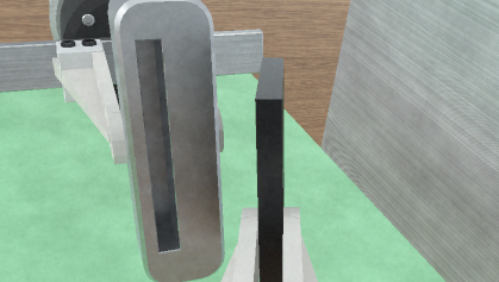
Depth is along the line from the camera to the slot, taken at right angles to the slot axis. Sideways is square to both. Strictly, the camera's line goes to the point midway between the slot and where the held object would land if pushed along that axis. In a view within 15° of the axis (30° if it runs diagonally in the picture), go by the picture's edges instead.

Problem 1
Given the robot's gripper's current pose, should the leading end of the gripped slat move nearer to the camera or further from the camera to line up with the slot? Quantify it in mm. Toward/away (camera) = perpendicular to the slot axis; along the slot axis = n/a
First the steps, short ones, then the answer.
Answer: Leading end at (274, 165), slot at (160, 155)
Gap along the axis ≈ 3.5 mm
Pushed straight in, it lands at (271, 161)
Its miss has a component of 56.7 px further from the camera
Scale that way ≈ 2.96 px/mm
Offset = 56.7 / 2.96 = 19.2 mm
Final answer: 19.2 mm nearer
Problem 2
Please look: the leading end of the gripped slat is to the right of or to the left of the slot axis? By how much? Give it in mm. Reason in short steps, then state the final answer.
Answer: Leading end at (274, 165), slot at (160, 155)
Gap along the axis ≈ 3.5 mm
Pushed straight in, it lands at (271, 161)
Its miss has a component of 94.5 px to the right
Scale that way ≈ 3.3 px/mm
Offset = 94.5 / 3.3 = 28.6 mm
Final answer: 28.6 mm right
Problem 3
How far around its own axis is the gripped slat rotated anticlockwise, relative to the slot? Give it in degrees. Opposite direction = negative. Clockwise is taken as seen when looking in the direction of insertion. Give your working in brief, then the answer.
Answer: Across its leading end, its midline runs from (264, 165) to (284, 165)
Matched to the slot, that would run from (264, 165) to (284, 165)
So it's rolled about 0°
Final answer: 0
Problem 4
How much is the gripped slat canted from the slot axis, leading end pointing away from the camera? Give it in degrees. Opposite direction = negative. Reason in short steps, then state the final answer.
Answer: Leading end at (274, 165)
30 mm back along its center line: (272, 205)
If it were straight, that would be at (306, 210)
The difference has a component of 17.5 px nearer to the camera
At about 3.07 px/mm, that's 17.5 / 3.07 = 5.7 mm
Its tail end leans asin(5.7 / 30) = 11° that way, so its leading end points further from the camera
Final answer: 11
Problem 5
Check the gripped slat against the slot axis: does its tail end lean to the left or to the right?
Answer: Left
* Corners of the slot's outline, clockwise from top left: (136, 41), (161, 39), (180, 249), (159, 252)
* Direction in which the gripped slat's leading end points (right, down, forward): [-0.05, -0.42, 0.91]
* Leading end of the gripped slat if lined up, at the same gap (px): (161, 159)
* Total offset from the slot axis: 34.4 mm
